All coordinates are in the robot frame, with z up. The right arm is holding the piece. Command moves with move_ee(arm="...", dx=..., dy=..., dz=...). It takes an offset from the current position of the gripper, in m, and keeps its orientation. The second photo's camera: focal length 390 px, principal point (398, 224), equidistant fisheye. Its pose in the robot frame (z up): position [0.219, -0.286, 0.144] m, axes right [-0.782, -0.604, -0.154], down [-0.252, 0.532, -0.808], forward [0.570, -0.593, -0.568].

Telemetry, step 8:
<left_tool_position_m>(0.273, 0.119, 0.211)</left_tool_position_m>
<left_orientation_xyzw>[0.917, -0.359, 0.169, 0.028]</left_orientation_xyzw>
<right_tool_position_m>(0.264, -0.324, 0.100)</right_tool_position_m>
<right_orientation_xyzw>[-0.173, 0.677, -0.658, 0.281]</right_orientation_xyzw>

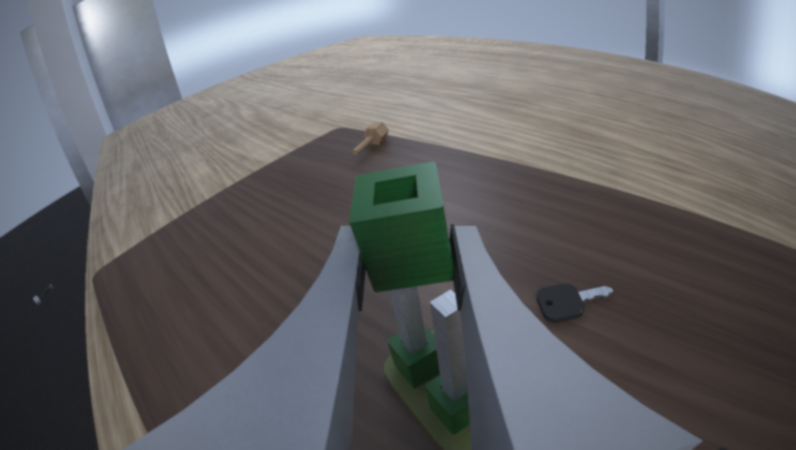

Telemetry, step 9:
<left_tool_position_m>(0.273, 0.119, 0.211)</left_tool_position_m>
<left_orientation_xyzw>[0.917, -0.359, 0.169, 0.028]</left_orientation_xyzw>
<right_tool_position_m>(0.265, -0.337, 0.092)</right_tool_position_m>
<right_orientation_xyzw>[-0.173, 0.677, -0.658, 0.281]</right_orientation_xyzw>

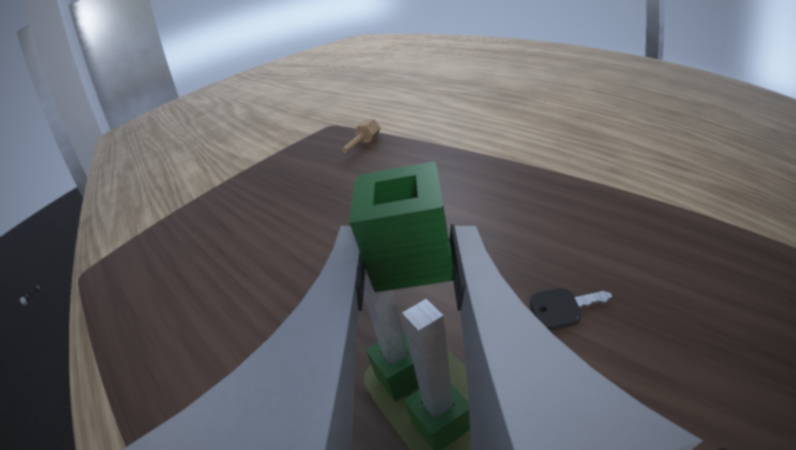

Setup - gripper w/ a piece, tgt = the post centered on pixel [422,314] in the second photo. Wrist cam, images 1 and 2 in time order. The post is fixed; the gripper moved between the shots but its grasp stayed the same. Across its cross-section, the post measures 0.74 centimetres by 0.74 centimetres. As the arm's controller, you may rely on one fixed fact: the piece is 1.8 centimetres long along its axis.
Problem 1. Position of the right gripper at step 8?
(0.264, -0.324, 0.100)
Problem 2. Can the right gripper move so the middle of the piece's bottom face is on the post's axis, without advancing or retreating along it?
move_ee(arm="right", dx=0.000, dy=0.000, dz=0.000)
